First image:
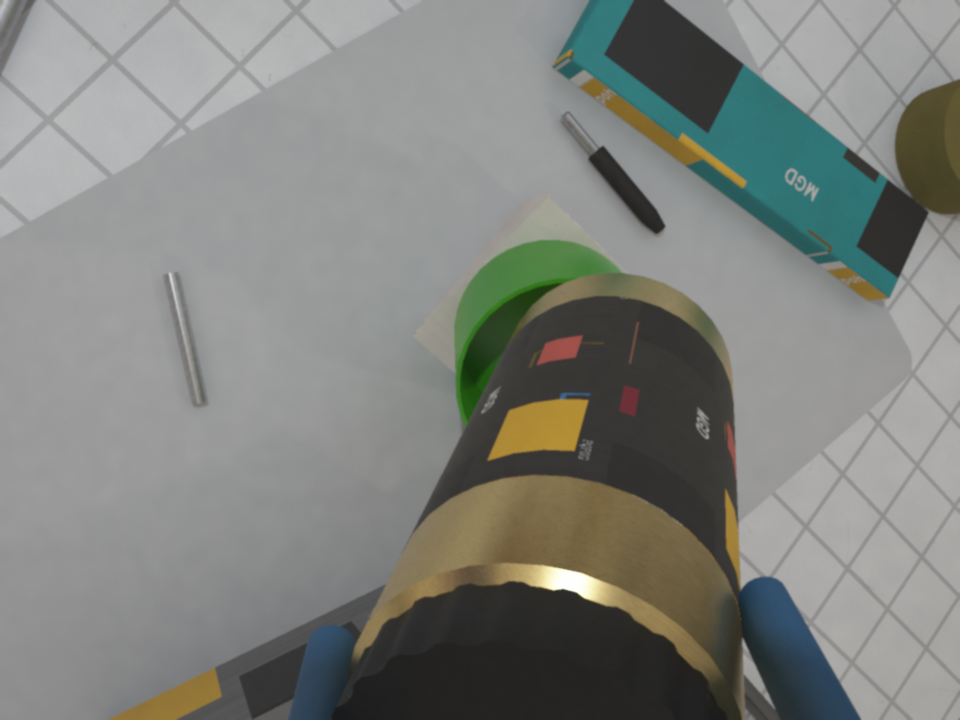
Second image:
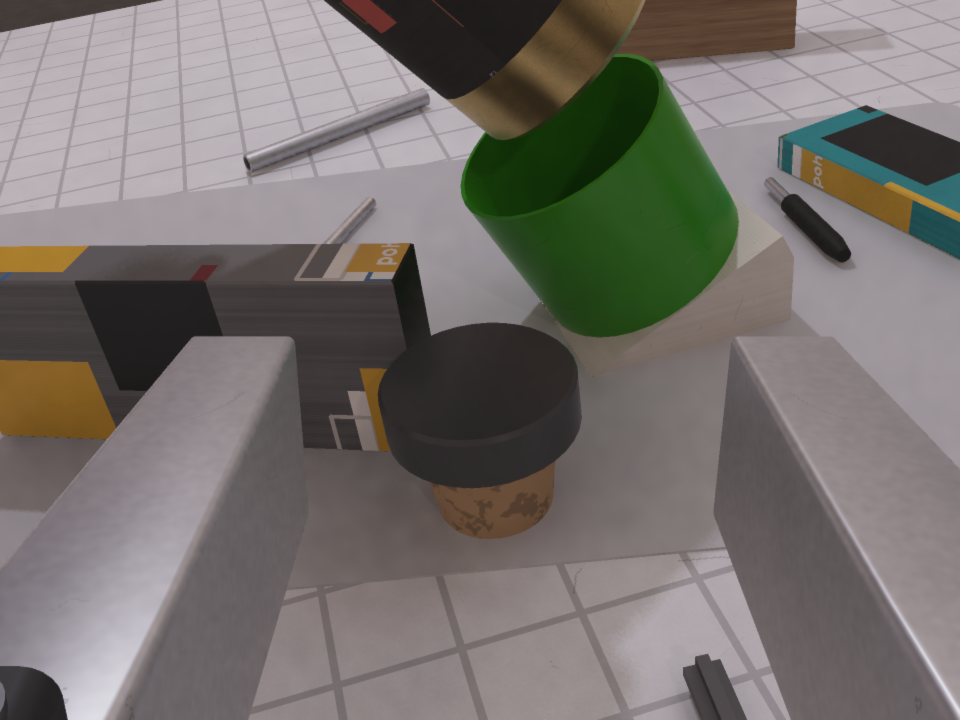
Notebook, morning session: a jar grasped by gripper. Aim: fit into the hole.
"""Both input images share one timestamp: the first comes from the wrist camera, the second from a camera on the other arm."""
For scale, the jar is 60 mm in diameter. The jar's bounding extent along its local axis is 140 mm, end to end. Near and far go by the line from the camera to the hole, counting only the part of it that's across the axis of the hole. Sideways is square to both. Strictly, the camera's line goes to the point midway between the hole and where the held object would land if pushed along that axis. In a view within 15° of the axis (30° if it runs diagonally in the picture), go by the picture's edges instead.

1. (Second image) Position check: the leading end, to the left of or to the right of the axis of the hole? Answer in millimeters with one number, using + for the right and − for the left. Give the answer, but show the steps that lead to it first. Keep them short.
Leading end at (568, 49), hole at (557, 134)
Gap along the axis ≈ 18.6 mm
Pushed straight in, it lands at (602, 103)
Its miss has a component of 54.7 px to the right
Scale that way ≈ 3.73 px/mm
Offset = 54.7 / 3.73 = 14.7 mm
Answer: 14.7
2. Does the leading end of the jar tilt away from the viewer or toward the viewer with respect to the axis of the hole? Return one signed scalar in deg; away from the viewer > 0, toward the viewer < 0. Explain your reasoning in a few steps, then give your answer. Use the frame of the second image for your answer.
If it were straight, the jar would be seen about 64° from end-on
It's seen about 71° from end-on
Its back end leans 71 - 64 = 7° away from the viewer, so its leading end points toward the viewer
Answer: -7
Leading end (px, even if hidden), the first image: (616, 376)
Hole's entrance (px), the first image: (565, 384)
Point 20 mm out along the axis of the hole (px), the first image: (574, 411)
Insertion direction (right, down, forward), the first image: [-0.02, -0.33, 0.94]
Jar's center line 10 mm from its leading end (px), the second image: (541, 24)
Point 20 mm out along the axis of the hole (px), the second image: (519, 78)
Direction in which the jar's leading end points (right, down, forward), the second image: [0.74, 0.51, 0.44]
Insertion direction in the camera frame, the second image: [0.54, 0.60, 0.59]
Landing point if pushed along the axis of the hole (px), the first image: (605, 353)
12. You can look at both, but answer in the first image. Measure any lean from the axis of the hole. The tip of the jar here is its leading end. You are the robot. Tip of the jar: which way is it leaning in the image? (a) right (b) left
a
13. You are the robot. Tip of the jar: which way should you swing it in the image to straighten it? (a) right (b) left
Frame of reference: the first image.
b
